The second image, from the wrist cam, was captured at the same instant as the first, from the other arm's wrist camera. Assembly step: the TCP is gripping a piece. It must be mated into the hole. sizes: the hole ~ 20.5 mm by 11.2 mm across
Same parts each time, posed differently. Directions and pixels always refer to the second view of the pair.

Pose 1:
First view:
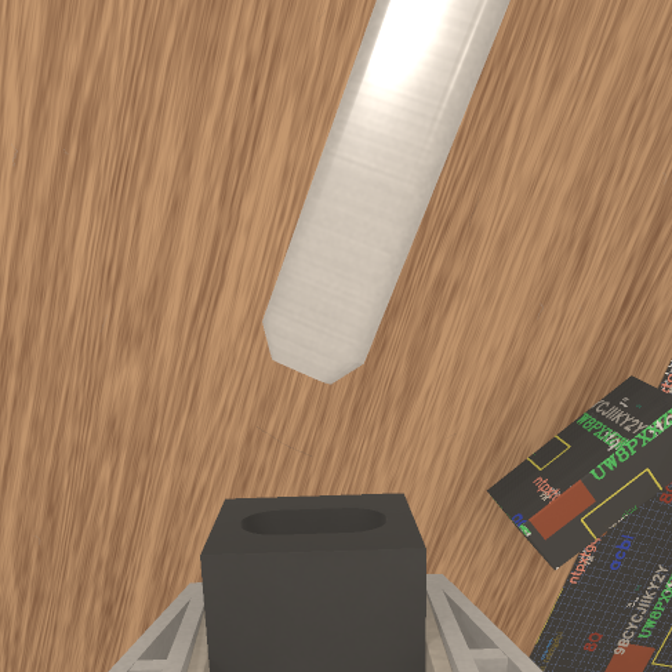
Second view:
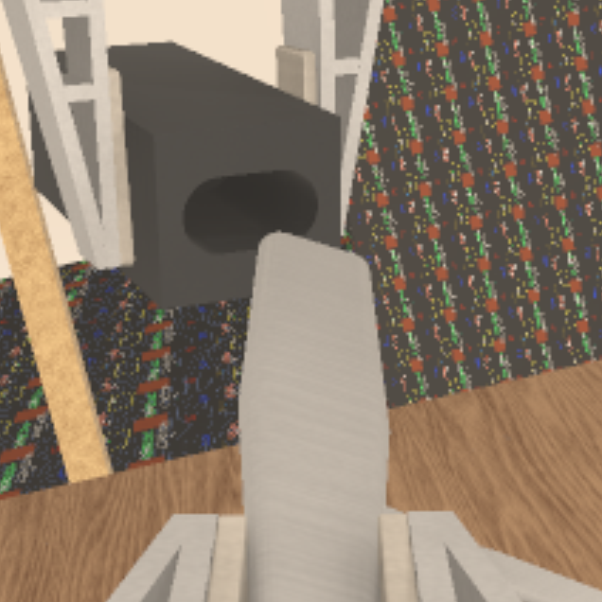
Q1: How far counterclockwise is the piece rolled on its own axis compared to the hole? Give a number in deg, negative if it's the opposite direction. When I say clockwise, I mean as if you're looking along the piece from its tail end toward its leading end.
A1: -19

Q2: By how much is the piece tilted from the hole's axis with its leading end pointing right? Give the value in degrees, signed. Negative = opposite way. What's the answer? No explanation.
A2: +23
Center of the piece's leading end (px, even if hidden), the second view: (314, 254)
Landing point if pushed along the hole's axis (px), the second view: (257, 217)

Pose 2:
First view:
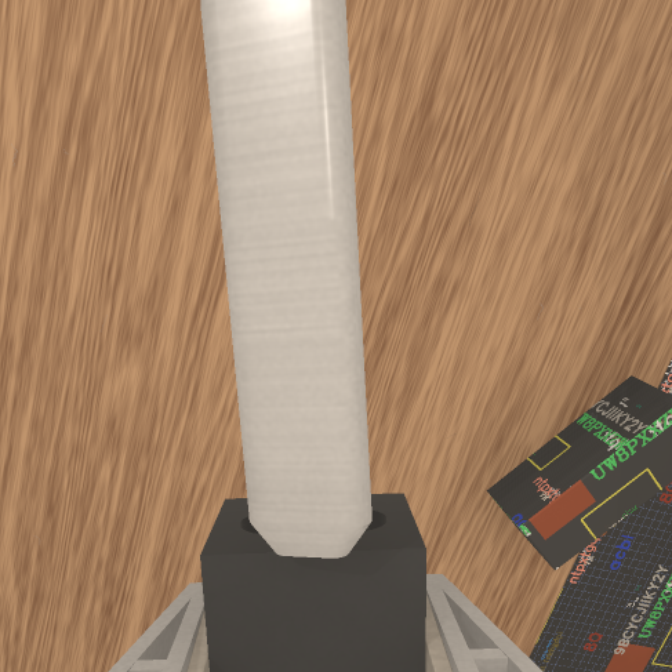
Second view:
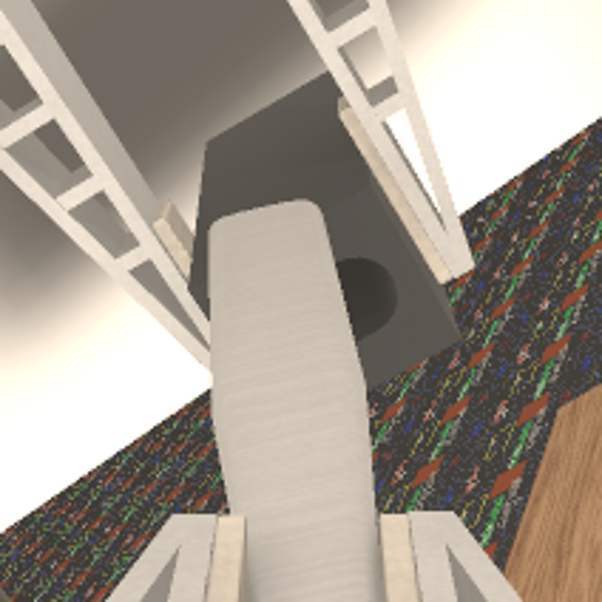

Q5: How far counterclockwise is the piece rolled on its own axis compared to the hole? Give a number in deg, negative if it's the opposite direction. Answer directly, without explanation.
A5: -18

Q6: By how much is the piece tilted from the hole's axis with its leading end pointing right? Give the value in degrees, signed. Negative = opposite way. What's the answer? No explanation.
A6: -2
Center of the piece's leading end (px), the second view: (264, 219)
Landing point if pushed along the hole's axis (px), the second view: (264, 216)

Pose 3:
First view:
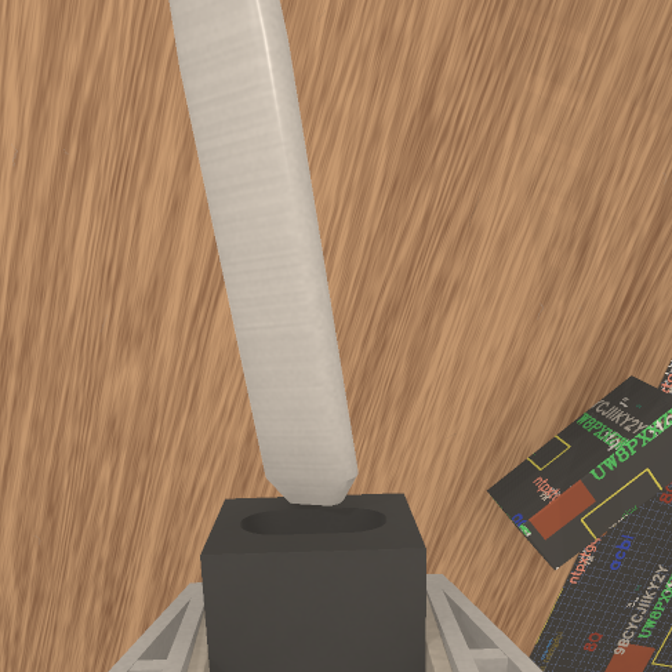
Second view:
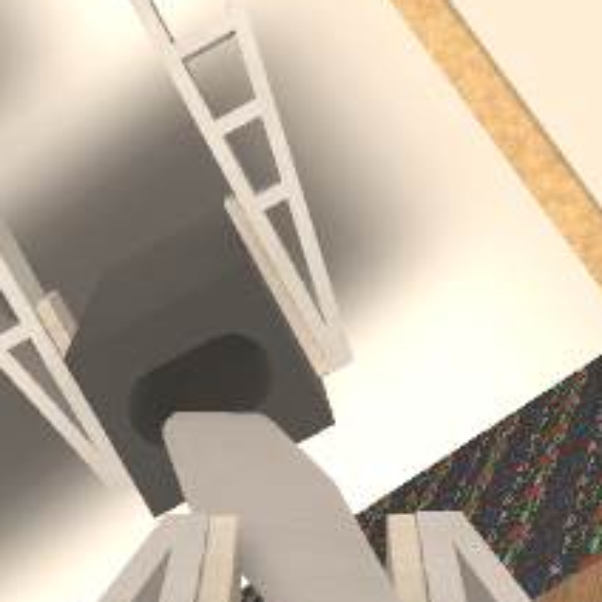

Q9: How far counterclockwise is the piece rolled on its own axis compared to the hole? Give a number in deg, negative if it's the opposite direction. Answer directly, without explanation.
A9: -31

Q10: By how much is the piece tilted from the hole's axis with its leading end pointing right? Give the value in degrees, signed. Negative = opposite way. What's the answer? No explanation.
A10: -4
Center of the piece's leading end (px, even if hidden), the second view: (217, 429)
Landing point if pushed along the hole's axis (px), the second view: (217, 426)

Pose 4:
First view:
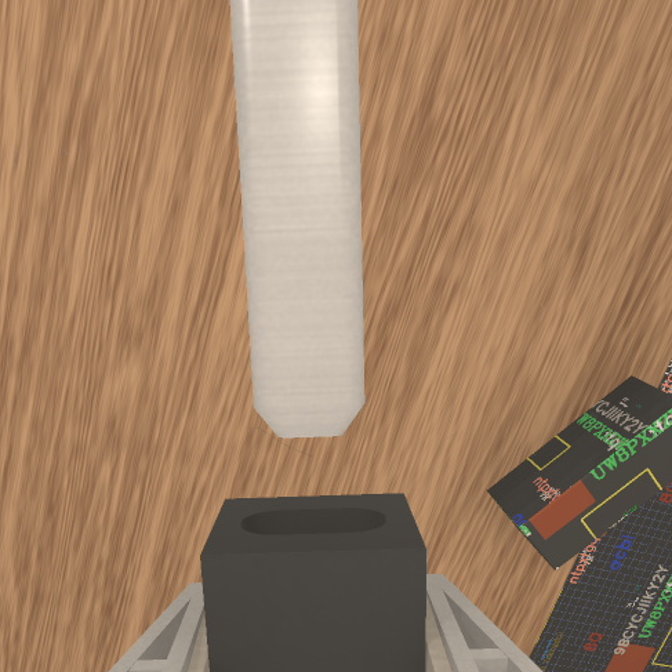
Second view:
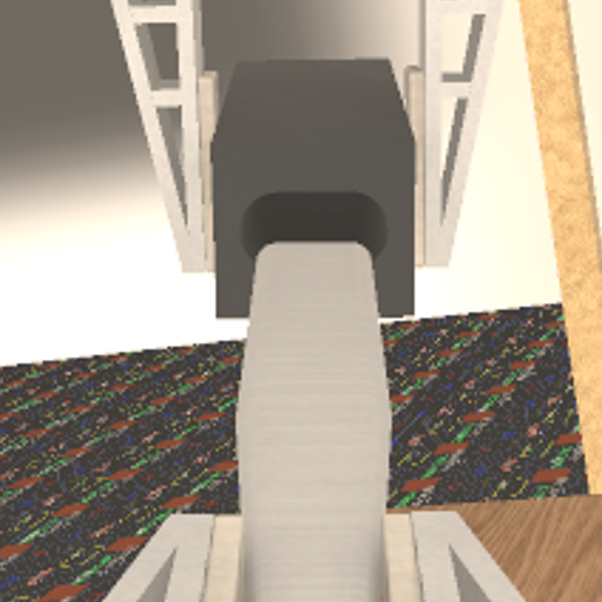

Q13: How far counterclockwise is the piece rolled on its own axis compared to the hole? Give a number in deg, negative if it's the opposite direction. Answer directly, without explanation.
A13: 0

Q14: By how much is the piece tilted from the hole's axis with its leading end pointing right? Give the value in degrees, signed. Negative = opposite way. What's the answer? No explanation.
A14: 0
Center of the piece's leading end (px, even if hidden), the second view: (313, 254)
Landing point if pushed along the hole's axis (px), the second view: (314, 231)
